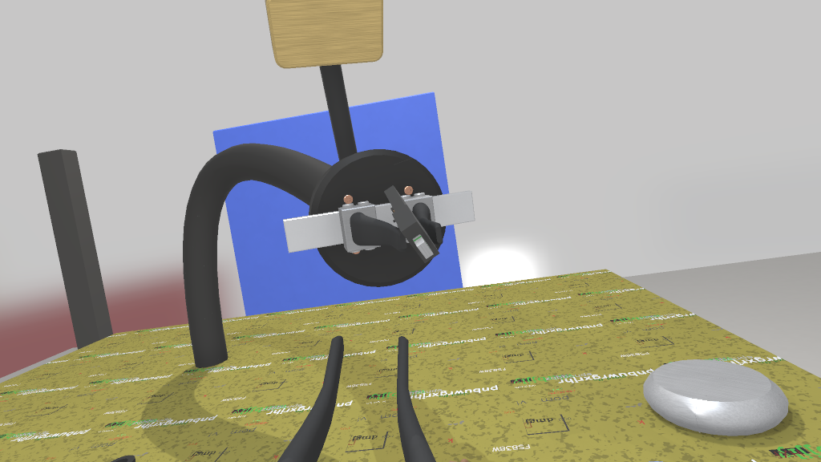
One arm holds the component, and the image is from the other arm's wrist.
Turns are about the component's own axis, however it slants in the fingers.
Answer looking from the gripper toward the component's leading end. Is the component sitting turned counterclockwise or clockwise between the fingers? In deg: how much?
Clockwise, 29°

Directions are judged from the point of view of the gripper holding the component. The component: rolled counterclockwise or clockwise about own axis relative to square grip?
Clockwise

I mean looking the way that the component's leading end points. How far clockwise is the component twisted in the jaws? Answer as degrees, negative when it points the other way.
+29

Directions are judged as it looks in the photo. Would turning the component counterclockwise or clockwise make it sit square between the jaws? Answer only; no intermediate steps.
Clockwise
